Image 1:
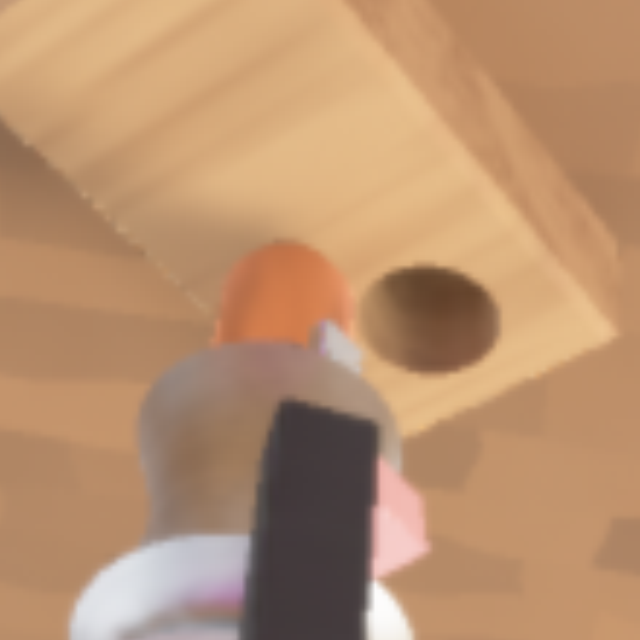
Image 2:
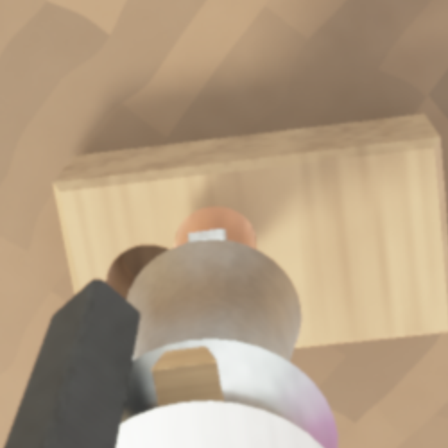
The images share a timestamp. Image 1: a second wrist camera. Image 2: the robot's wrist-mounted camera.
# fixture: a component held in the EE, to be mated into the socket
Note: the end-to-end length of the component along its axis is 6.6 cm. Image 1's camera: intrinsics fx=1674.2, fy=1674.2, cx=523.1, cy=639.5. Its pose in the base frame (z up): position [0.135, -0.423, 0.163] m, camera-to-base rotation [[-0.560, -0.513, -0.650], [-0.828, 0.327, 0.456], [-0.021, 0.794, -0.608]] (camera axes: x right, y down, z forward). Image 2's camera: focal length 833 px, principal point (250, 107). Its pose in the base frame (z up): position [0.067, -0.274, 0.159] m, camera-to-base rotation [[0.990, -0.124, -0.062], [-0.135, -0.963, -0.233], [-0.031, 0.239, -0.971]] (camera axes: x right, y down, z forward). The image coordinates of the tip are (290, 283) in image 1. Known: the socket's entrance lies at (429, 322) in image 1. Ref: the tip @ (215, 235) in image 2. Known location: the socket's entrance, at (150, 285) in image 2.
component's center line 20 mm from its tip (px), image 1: (276, 399)
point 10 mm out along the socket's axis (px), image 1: (423, 383)
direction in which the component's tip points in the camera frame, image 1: [-0.02, -0.74, 0.67]
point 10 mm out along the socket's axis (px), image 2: (141, 311)
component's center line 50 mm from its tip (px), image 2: (210, 420)
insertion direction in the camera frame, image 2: [0.03, -0.24, 0.97]
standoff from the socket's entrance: 1 mm
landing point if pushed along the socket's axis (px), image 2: (216, 232)
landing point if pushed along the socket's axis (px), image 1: (291, 276)
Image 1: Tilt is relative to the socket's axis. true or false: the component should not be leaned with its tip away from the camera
true
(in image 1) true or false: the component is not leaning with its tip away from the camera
false
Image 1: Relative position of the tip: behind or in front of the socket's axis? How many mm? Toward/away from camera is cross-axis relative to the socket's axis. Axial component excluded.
in front, 4 mm
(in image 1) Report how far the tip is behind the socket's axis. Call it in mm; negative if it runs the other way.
-4
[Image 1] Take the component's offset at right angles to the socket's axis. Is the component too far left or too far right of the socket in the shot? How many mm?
Left, 16 mm
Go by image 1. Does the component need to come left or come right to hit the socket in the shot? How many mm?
Right, 16 mm
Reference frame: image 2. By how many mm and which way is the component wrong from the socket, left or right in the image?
9 mm right
